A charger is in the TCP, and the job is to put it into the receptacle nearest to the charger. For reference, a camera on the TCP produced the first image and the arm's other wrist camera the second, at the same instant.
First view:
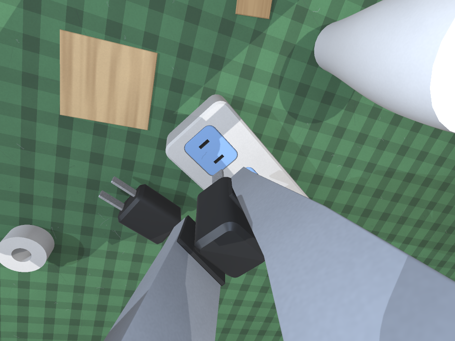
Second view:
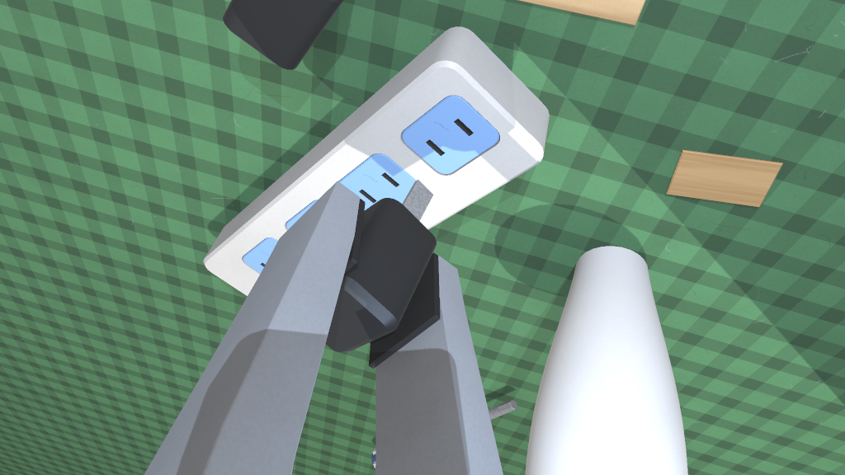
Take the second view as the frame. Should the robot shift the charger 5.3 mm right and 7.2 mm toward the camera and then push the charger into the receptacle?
No. Tilt the charger's back end 7° right and 3° away from the camera, pivoting on its tip. Then make that move, and guide it straight in.
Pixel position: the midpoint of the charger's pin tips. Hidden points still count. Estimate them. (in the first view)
(225, 180)
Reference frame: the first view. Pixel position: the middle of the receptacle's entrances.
(211, 151)
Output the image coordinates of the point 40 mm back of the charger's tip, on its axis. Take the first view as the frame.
(231, 236)
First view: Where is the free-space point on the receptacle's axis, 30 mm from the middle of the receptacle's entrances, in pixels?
(218, 175)
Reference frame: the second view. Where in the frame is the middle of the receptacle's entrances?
(449, 137)
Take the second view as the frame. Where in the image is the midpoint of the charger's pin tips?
(410, 197)
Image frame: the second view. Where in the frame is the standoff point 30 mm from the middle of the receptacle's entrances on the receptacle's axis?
(427, 204)
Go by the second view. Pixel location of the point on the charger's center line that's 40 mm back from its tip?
(355, 293)
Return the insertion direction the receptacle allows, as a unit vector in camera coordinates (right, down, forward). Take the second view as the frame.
[0.23, -0.71, 0.66]
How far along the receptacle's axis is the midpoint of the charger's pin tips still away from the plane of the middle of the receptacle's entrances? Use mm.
22.3 mm
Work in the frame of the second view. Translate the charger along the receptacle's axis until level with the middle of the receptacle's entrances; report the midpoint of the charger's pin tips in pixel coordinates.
(427, 149)
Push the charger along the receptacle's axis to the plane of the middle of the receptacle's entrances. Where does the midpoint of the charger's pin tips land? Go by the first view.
(220, 163)
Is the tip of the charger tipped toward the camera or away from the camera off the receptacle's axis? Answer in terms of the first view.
Toward
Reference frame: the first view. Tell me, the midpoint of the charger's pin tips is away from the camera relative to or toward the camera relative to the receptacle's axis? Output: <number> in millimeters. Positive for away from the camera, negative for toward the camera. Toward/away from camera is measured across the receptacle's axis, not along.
+8.5
